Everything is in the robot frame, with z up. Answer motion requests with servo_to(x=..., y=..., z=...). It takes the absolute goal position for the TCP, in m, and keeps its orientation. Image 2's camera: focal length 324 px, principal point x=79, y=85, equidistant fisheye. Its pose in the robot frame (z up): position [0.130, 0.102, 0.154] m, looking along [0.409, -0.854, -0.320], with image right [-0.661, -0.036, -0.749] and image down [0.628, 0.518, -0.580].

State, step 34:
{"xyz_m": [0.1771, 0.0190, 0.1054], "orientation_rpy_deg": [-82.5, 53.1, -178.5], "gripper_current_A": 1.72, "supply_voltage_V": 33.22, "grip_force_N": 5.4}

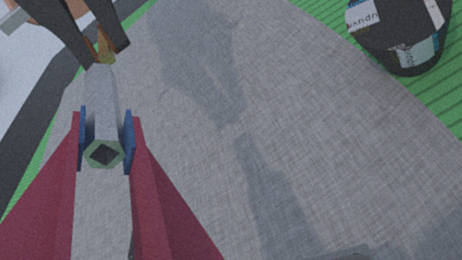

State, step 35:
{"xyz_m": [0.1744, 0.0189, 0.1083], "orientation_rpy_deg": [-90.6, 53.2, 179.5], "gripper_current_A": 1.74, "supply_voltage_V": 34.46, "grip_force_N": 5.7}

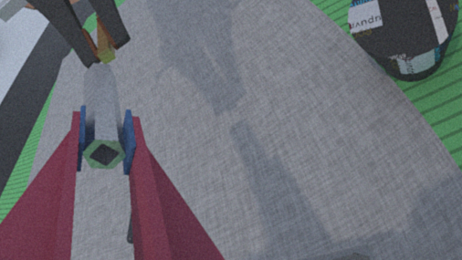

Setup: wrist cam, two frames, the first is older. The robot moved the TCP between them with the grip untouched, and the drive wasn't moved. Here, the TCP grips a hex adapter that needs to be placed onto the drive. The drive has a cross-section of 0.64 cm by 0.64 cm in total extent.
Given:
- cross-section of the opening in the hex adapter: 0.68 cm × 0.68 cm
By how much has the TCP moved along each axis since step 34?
[-0.0027, -0.0001, 0.0029]

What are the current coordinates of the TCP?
[0.1744, 0.0189, 0.1083]

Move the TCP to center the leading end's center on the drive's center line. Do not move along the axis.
servo_to(x=0.1708, y=0.0189, z=0.1072)

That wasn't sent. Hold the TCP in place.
servo_to(x=0.1744, y=0.0189, z=0.1083)
